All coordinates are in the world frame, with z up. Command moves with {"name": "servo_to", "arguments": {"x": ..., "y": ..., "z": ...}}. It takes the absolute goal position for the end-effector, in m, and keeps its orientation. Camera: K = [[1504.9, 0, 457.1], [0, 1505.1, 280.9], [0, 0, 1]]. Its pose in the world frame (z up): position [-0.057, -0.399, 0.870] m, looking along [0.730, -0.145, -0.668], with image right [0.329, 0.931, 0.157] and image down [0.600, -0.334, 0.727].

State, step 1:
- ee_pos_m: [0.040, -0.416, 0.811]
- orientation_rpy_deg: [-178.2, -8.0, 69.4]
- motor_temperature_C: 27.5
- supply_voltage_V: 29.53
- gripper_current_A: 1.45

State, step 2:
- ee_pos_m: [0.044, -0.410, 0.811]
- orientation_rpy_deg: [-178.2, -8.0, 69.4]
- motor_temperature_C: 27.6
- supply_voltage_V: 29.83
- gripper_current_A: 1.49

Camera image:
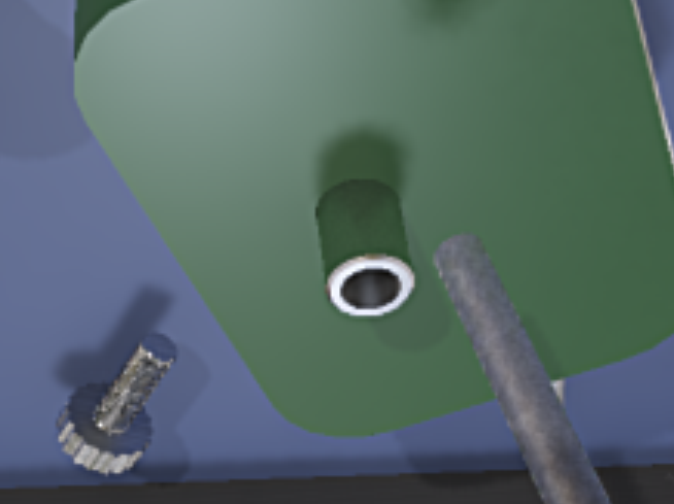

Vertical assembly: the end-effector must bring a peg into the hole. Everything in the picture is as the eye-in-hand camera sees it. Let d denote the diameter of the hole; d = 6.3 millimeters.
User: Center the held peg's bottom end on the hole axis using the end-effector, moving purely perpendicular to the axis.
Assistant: {"name": "servo_to", "arguments": {"x": 0.054, "y": -0.421, "z": 0.811}}

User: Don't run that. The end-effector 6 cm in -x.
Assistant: {"name": "servo_to", "arguments": {"x": -0.016, "y": -0.410, "z": 0.811}}

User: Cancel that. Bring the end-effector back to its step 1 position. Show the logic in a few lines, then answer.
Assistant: Now at [0.044, -0.410, 0.811]
Move by [-0.004, -0.006, 0.000]
x: 0.044 - 0.004 = 0.040
y: -0.410 - 0.006 = -0.416
z: 0.811 + 0.000 = 0.811
Answer: {"name": "servo_to", "arguments": {"x": 0.040, "y": -0.416, "z": 0.811}}

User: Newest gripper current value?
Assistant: 1.49 A
